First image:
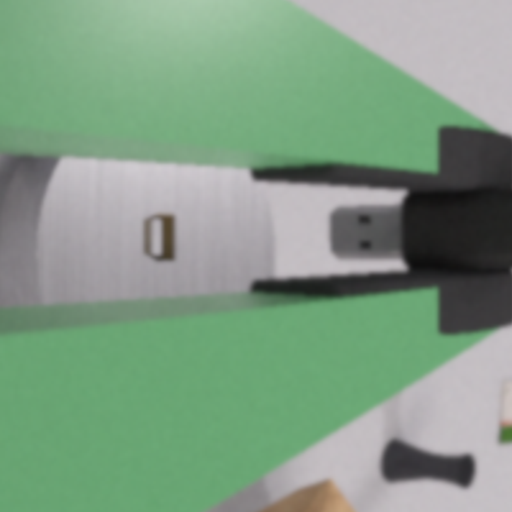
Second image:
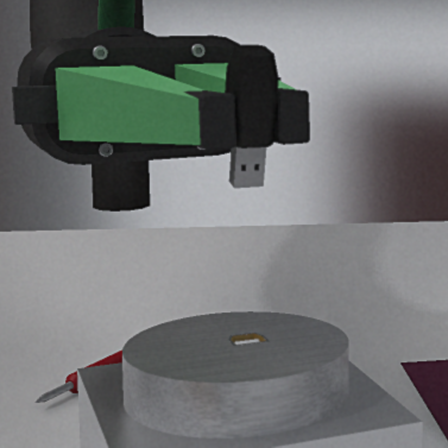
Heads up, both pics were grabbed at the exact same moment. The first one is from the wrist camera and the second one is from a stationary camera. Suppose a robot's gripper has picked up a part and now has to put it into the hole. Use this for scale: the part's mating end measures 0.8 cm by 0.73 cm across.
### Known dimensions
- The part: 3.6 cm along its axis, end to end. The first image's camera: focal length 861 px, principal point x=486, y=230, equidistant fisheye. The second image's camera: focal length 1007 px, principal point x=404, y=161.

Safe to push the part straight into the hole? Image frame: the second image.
No. Swing the part's tail end 5° left and 13° away from the camera, pivoting on its tip. Roll it 2° clockwise, as seen from its tail end. Move the part 0.7 mm towards the camera. Then guide it straight in.
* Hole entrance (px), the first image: x=159, y=237
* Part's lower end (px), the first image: x=338, y=233
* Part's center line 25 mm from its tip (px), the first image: x=502, y=229
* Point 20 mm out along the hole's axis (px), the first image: x=236, y=235
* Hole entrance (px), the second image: x=247, y=338
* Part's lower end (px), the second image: x=244, y=182
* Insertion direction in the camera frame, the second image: [-0.01, 0.99, 0.14]
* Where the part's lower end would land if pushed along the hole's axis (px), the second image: x=246, y=338
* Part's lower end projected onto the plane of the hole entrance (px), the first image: x=156, y=236
